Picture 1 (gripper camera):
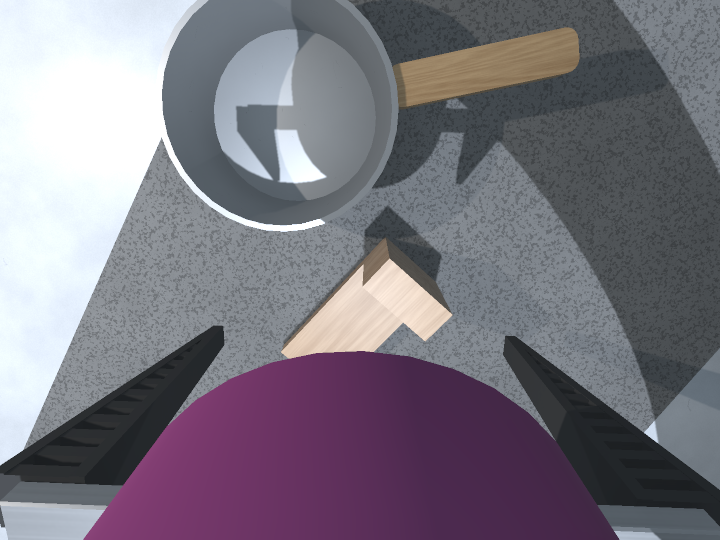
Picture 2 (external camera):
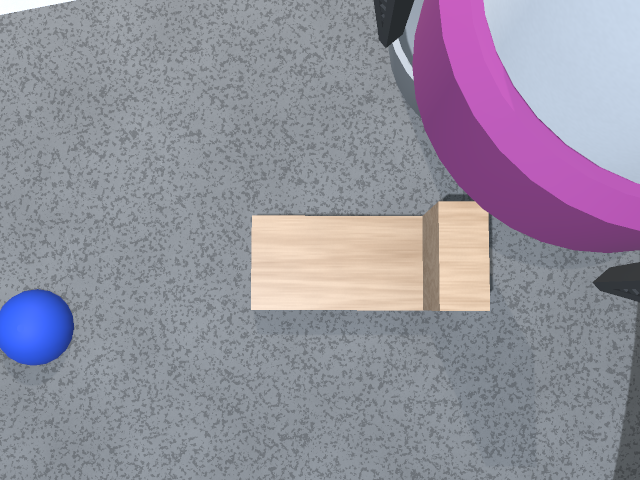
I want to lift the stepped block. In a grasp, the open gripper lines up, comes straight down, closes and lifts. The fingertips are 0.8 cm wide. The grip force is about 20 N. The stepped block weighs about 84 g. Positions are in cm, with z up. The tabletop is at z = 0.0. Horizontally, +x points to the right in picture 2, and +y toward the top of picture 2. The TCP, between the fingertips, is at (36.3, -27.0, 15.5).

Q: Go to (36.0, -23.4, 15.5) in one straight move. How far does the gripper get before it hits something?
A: All the way
